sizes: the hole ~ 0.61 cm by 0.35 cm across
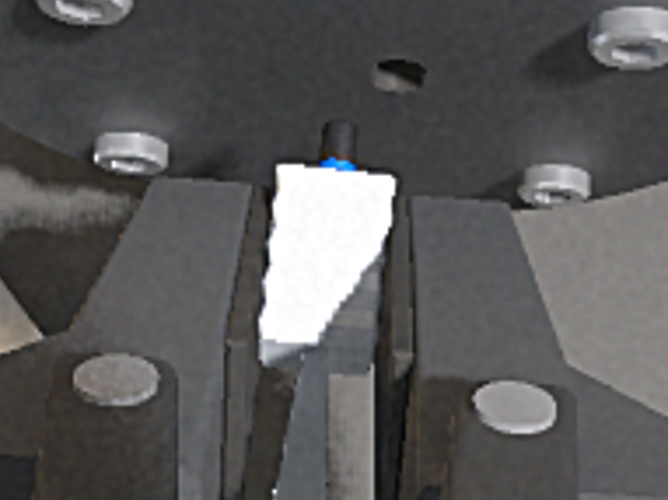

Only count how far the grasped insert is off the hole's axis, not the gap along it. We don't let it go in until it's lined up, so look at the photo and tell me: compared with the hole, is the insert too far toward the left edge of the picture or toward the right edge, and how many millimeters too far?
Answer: Toward the left edge, 4.1 mm
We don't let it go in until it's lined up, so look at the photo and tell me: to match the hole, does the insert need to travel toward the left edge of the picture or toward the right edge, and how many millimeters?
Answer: Toward the right edge, 4.1 mm
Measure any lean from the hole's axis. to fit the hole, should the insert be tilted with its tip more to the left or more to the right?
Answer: left
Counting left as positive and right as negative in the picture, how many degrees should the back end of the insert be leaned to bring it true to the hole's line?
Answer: -2°
